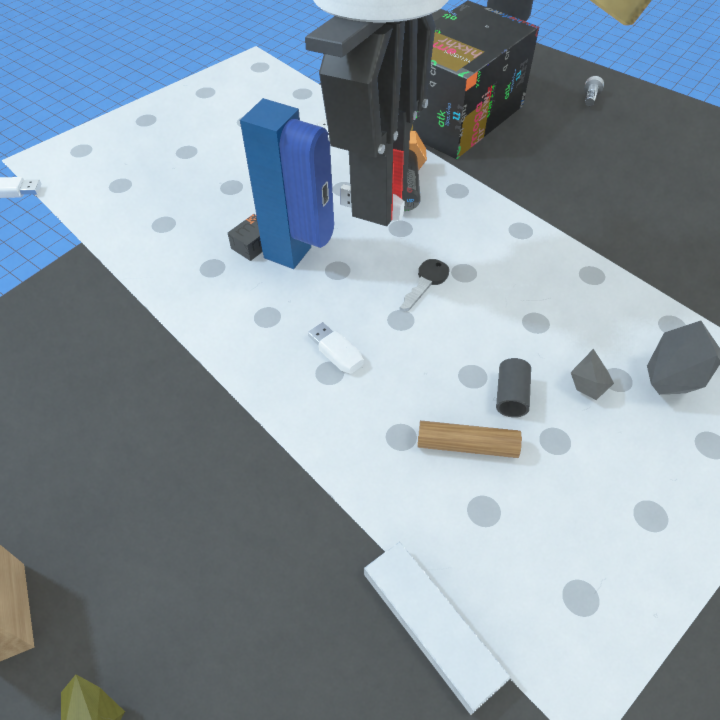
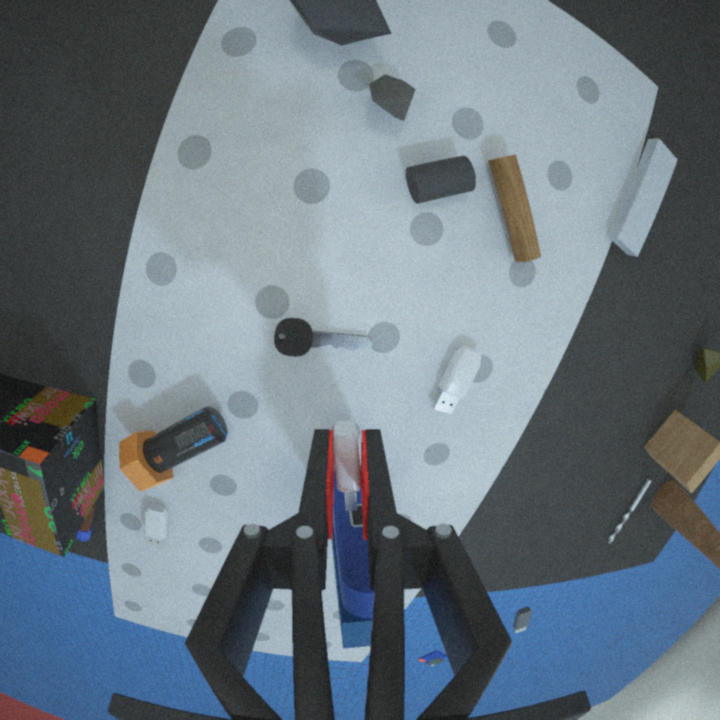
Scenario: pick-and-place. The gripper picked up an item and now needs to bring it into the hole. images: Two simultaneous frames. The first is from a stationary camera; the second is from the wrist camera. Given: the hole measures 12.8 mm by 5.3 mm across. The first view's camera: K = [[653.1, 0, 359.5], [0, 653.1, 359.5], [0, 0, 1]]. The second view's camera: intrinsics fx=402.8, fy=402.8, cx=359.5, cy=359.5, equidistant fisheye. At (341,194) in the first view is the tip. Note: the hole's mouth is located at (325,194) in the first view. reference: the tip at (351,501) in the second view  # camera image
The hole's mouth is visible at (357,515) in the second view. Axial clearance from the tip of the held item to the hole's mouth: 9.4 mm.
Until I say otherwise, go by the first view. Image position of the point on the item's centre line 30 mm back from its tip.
(388,207)

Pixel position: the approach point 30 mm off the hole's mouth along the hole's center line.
(370,209)

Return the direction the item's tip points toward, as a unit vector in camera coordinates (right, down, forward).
[-0.92, -0.31, 0.24]

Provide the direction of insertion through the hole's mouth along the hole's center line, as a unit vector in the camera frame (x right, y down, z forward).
[-0.89, -0.36, 0.28]

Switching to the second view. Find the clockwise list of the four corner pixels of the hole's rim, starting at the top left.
(350,506), (362,505), (365,524), (353,525)

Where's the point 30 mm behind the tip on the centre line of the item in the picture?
(346,445)

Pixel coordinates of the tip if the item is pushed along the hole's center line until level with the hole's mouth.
(351,517)

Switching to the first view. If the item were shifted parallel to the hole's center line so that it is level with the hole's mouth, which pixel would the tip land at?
(327,189)

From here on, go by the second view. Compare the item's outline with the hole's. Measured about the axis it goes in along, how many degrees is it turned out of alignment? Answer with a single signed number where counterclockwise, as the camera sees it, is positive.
-5 degrees

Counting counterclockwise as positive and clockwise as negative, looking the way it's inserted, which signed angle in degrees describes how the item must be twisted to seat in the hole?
5°

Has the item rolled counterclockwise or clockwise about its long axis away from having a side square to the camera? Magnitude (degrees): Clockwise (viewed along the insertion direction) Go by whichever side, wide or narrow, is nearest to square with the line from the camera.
Clockwise, 3 degrees

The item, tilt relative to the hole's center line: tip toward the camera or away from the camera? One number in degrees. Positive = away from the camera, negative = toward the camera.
1

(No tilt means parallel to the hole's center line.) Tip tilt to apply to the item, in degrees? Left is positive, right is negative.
+4°

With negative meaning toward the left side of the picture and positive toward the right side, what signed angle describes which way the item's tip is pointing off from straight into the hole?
+4°

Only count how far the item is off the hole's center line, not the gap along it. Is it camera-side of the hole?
Yes.

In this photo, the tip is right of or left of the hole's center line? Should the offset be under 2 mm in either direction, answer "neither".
Left

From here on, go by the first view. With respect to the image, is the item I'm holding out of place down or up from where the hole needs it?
up

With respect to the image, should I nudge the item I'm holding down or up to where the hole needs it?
down

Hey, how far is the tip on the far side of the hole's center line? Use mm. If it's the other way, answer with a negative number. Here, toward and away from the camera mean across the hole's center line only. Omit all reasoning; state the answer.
2
